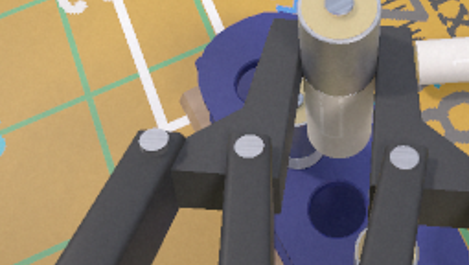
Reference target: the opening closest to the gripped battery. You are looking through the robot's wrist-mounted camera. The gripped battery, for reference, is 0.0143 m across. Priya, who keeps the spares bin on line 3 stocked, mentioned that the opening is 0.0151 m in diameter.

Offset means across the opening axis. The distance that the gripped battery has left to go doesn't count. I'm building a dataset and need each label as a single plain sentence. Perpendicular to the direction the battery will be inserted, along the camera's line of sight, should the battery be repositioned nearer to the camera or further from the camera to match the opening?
It should be repositioned nearer to the camera.
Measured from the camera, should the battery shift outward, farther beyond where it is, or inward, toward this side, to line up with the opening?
Inward
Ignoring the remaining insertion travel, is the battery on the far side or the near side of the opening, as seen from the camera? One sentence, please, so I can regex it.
It is on the far side.
